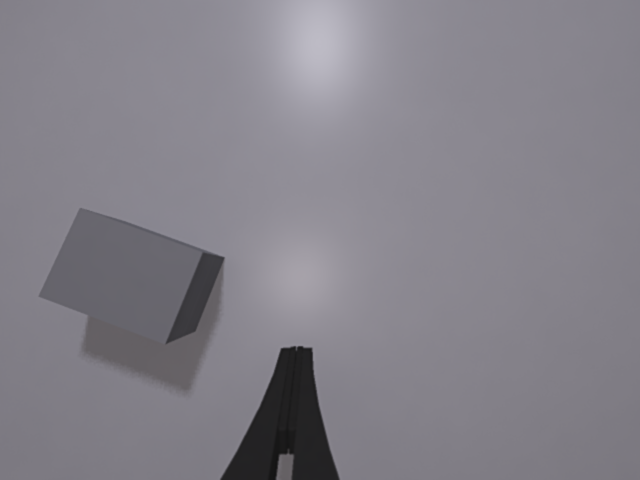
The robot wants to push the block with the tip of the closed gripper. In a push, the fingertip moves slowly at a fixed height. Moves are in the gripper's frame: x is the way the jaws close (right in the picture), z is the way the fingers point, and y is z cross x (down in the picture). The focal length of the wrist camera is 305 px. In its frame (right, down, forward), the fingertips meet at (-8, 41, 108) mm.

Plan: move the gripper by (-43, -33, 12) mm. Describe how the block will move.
It slides, and turns counterclockwise by about 20° (seen from above).

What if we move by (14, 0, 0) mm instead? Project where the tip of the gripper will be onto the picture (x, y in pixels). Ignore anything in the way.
(336, 355)

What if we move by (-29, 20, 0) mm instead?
(219, 405)
